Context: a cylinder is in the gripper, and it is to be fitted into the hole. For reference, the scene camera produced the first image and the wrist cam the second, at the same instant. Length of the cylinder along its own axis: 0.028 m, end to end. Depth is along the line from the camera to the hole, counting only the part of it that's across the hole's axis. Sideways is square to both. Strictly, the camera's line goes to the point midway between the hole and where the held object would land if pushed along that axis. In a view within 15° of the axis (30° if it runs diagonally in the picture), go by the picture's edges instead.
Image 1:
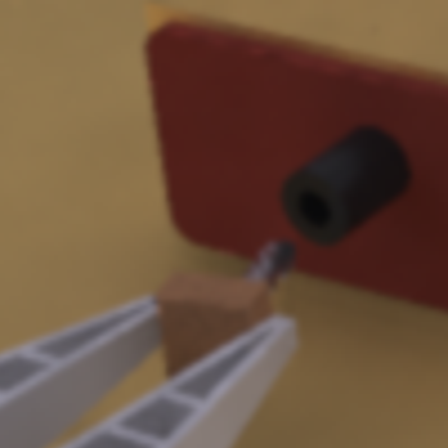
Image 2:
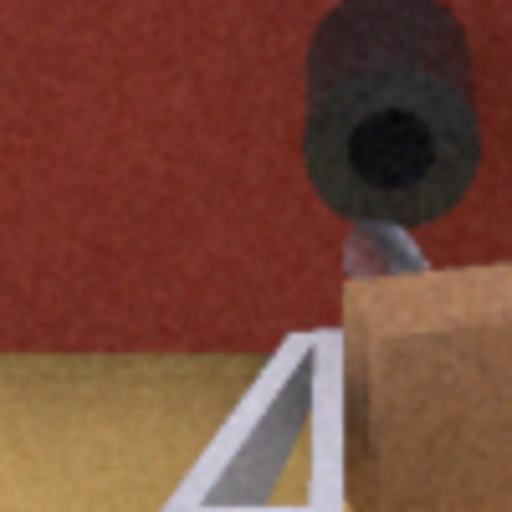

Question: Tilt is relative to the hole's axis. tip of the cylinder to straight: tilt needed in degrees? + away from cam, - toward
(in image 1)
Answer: -12°

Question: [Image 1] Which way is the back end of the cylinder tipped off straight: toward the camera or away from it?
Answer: The back end is tipped toward the camera.

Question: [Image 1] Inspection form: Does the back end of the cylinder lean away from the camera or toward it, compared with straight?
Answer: The back end leans 12° toward the camera.

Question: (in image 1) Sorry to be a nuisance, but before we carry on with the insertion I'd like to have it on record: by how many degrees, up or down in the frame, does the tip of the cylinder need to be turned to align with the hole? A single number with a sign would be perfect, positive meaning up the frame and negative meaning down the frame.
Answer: -9°

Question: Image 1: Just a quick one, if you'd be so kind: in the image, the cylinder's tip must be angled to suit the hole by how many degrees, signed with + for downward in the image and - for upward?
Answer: +9°

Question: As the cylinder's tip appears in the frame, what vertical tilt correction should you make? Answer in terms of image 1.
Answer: Tip tilted down

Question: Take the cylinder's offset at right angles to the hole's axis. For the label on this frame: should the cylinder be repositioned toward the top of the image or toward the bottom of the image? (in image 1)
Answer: Top

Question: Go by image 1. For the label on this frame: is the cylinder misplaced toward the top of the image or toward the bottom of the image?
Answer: Bottom

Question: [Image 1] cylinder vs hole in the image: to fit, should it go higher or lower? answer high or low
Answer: high

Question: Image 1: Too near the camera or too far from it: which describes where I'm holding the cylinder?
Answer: Too far from it.

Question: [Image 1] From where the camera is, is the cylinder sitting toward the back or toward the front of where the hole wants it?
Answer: back

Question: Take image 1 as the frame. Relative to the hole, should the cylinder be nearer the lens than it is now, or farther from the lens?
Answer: Nearer
